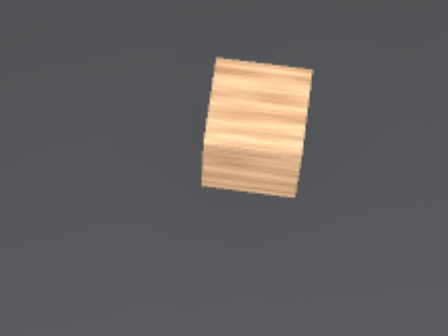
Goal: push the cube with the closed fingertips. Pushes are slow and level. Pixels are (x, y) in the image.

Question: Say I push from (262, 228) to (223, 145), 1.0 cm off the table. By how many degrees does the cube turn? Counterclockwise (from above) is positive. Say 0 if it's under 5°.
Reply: -35
